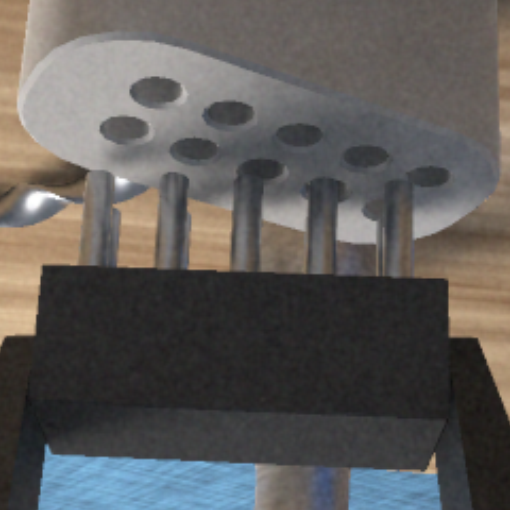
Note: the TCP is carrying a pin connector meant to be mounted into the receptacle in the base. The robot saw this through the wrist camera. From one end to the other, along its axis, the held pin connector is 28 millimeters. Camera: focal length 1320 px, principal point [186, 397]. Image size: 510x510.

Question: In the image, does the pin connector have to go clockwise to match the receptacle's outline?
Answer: Yes.
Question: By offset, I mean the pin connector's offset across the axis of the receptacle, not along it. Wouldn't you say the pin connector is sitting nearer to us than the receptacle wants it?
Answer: No
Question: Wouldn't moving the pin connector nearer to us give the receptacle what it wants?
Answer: Yes
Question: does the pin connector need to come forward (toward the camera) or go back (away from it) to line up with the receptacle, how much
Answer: forward, 6.9 mm
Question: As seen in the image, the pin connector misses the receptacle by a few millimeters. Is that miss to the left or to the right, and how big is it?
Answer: To the left, 3.2 mm
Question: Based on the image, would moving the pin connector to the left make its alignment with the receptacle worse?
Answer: Yes
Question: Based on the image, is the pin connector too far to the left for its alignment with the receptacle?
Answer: Yes
